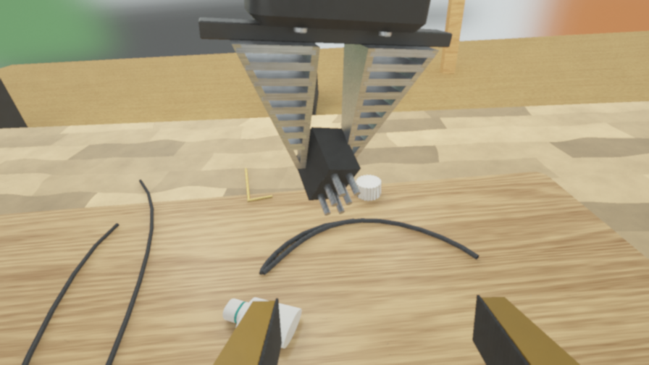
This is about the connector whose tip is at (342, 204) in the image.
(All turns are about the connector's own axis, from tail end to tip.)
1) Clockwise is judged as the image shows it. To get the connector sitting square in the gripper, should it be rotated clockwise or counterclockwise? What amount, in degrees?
Counterclockwise, 13°
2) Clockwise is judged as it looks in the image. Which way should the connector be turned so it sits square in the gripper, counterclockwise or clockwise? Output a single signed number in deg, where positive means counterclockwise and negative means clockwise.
13
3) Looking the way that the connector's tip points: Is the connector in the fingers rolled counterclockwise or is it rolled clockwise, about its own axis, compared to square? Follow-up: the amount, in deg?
Counterclockwise, 13°
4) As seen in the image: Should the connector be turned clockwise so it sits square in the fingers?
No
